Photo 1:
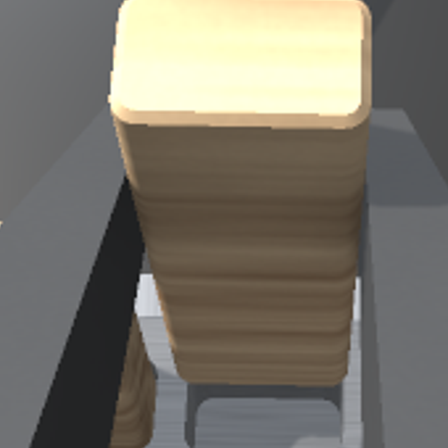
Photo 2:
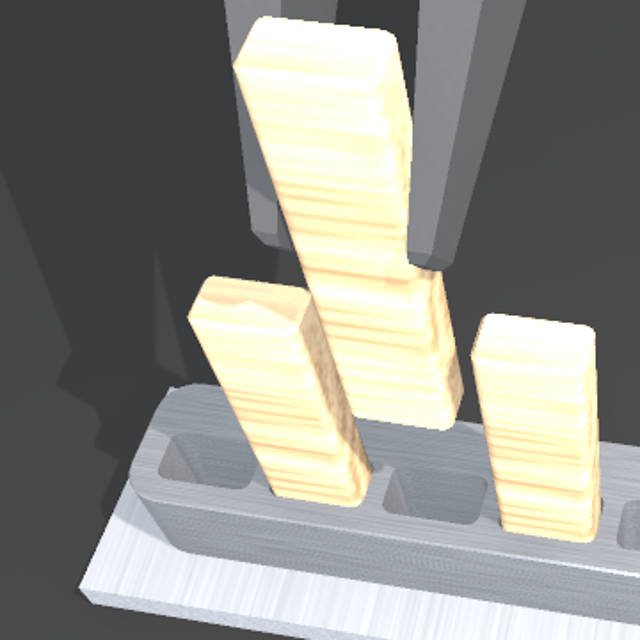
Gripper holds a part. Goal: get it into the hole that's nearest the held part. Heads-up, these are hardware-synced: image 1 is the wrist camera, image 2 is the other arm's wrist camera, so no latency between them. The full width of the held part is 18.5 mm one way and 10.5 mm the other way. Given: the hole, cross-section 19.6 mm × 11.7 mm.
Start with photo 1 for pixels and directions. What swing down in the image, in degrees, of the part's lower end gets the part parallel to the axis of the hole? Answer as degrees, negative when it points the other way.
0
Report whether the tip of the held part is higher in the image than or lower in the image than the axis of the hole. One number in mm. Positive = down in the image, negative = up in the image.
0
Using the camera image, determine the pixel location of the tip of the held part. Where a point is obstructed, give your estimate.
(263, 337)
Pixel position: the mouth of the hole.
(264, 406)
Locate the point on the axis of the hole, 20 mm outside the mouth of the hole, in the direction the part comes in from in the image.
(262, 361)
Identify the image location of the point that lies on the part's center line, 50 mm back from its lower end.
(250, 153)
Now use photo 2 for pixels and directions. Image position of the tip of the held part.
(408, 402)
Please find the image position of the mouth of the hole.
(435, 494)
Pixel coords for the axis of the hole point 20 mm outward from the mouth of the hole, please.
(418, 432)
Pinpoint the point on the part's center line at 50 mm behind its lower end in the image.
(346, 168)
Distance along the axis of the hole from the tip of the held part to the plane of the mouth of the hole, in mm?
29 mm
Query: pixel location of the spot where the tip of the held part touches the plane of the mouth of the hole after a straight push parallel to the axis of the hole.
(433, 494)
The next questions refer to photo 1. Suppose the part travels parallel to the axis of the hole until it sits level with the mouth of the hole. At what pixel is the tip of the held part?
(267, 405)
